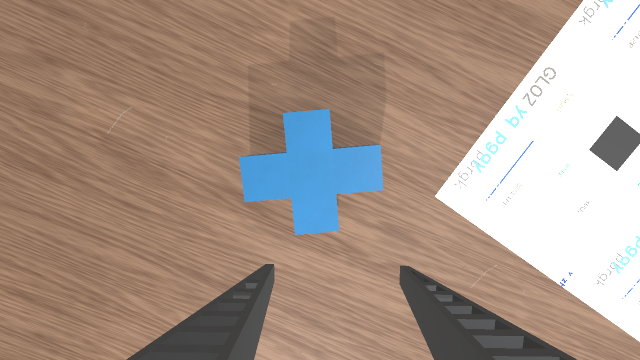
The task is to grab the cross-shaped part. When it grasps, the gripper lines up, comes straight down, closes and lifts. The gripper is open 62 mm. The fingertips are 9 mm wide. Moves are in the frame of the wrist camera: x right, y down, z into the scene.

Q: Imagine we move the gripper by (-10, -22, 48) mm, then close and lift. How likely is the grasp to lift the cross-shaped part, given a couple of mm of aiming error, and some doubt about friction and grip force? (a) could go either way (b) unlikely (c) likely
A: a

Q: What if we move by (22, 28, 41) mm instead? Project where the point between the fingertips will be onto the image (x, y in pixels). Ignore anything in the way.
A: (368, 296)

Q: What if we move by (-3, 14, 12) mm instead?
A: (330, 292)
